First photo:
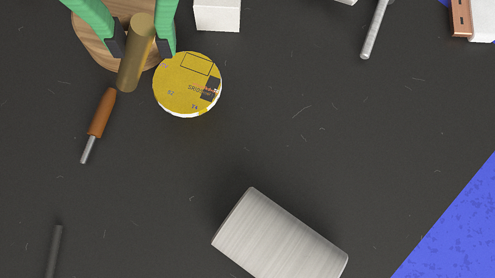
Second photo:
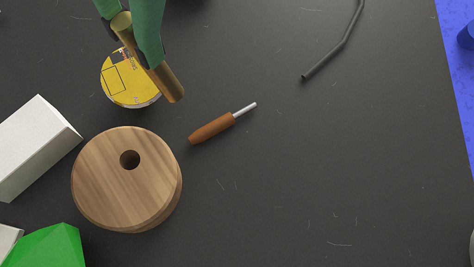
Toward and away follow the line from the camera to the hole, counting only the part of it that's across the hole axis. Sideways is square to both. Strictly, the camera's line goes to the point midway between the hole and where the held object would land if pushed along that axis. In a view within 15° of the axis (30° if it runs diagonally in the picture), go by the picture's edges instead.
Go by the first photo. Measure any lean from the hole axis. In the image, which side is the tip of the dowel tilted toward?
Left

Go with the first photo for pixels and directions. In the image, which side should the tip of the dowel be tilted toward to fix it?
Right

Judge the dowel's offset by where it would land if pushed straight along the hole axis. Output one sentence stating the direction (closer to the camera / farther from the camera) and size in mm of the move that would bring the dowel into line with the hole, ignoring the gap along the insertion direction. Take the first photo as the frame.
Move it 40.8 mm farther from the camera.

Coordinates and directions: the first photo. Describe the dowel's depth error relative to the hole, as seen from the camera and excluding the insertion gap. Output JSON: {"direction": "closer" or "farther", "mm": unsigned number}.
{"direction": "closer", "mm": 40.8}
